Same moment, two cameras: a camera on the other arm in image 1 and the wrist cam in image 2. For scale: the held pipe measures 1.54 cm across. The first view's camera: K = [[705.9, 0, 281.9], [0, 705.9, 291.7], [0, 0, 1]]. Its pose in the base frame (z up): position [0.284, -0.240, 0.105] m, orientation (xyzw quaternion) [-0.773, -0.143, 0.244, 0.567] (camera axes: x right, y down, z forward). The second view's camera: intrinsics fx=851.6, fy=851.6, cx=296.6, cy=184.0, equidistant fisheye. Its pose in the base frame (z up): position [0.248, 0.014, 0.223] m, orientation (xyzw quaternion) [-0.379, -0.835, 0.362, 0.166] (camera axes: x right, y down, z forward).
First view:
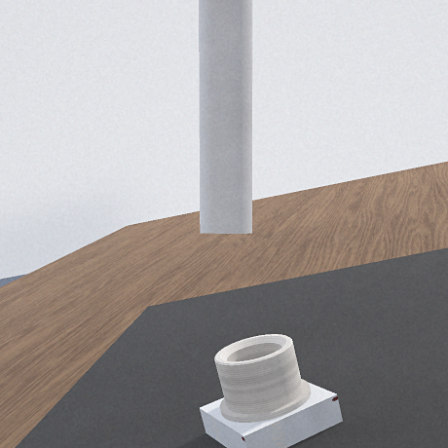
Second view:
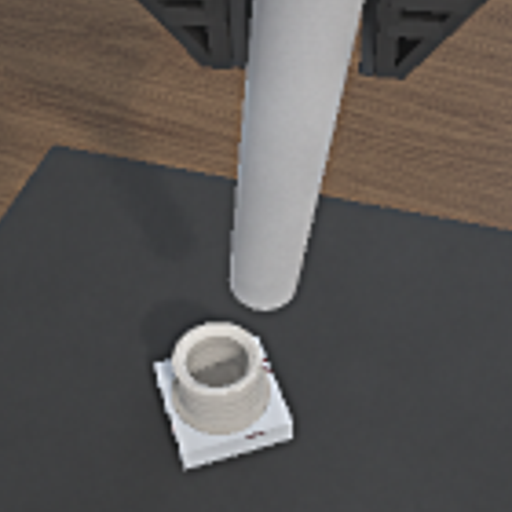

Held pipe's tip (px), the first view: (226, 233)
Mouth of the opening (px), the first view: (253, 348)
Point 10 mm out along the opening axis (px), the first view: (245, 315)
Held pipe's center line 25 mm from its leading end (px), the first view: (225, 147)
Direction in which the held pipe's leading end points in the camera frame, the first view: [-0.01, 0.99, 0.10]
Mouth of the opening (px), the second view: (216, 357)
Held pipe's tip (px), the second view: (263, 279)
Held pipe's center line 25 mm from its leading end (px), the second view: (272, 224)
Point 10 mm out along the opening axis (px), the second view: (213, 334)
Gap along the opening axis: 32.5 mm
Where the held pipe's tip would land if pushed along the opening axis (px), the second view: (266, 361)
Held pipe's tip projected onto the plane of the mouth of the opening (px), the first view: (250, 335)
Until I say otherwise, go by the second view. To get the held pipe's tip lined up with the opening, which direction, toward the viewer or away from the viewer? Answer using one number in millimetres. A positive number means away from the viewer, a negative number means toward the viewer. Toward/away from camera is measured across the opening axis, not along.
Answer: 2.5
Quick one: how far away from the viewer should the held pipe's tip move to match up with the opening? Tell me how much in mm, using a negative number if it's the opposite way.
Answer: 2.5
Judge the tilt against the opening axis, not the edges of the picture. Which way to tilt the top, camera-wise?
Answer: Away from the camera.
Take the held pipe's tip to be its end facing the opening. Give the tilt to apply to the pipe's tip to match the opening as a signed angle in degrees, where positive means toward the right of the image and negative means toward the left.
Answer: +4.3°
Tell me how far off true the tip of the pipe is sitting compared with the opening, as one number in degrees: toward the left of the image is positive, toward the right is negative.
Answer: 4.3°
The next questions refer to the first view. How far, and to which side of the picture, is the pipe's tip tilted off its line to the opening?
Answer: 13.5° to the left
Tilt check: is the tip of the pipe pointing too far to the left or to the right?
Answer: left
